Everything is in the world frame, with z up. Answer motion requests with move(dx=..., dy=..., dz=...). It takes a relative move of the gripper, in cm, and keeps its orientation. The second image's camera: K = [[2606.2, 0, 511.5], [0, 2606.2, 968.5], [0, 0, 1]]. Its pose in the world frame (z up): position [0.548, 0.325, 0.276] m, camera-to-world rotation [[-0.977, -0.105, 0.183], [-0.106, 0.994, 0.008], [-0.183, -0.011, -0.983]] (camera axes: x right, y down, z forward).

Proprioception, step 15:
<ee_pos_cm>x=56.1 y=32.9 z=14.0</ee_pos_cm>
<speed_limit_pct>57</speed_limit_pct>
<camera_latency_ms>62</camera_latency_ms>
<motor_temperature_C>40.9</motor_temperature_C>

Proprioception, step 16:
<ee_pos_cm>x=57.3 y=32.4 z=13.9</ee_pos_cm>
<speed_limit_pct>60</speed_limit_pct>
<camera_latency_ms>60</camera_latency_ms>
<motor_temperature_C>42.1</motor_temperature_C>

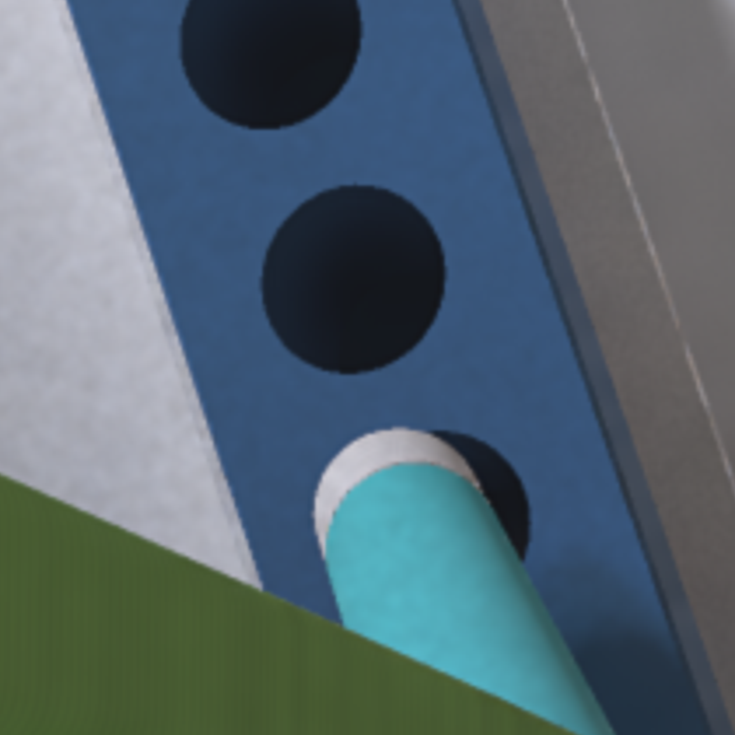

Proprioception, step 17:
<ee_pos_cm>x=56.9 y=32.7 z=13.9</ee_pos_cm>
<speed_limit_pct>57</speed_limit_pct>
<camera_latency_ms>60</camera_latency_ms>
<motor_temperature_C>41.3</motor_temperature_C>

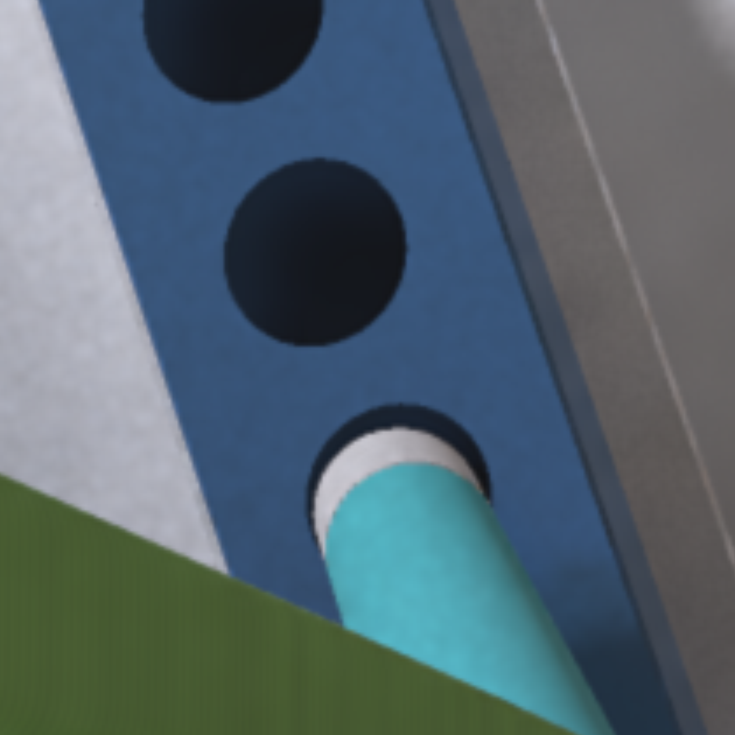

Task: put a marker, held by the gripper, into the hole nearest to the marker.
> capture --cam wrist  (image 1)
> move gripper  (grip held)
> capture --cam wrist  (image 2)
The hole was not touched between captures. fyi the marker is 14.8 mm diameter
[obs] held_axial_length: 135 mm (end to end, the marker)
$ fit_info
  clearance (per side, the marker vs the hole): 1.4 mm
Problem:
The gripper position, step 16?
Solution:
x=57.3 y=32.4 z=13.9

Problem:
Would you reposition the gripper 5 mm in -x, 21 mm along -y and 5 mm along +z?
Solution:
move(dx=-0.5, dy=-2.1, dz=0.5)

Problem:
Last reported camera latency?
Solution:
60 ms
